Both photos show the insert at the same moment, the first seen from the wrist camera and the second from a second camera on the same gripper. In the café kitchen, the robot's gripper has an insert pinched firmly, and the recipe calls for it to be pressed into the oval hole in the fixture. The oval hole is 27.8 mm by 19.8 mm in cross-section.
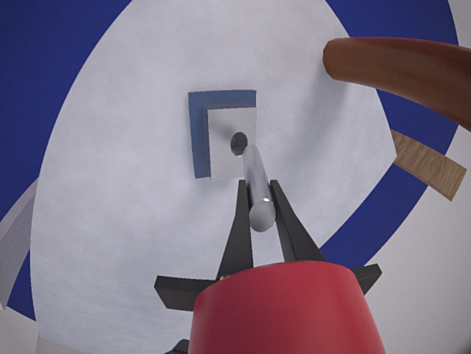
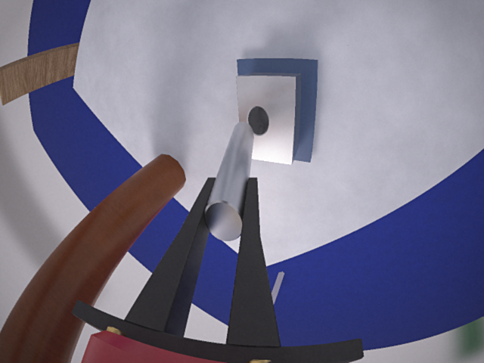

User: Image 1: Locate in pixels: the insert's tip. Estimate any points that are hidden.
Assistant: (251,156)
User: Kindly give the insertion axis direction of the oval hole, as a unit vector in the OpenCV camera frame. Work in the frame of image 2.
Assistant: [0.38, -0.54, 0.75]
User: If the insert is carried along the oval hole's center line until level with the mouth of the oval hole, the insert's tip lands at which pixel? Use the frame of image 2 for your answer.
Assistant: (258,122)
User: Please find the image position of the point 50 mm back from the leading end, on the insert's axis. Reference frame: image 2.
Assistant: (235,171)
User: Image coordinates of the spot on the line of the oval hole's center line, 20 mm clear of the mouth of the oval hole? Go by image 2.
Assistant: (250,128)
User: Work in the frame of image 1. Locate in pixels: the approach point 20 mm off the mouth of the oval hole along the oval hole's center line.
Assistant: (245,150)
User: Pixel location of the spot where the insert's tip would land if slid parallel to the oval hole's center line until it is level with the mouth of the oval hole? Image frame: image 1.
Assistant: (239,143)
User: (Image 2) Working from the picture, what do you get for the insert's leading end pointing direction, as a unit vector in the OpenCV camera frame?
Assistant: [0.09, -0.58, 0.81]
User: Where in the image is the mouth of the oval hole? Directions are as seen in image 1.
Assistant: (239,144)
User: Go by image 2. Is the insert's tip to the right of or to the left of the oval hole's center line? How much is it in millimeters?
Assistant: right, 0.4 mm
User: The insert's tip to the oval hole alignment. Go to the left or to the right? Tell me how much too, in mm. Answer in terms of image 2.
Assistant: left, 0.4 mm
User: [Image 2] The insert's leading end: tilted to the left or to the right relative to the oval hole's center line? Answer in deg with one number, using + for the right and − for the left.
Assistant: -17
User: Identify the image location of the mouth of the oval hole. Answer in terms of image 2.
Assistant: (257,121)
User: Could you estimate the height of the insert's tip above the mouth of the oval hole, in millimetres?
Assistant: 36.6 mm
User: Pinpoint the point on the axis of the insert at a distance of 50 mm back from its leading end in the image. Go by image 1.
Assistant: (256,182)
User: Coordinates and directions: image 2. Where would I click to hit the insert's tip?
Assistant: (243,136)
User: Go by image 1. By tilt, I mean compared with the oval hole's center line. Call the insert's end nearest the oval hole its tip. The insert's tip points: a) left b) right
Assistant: b
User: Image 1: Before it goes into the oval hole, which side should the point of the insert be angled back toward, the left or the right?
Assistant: It should be angled back toward the left.
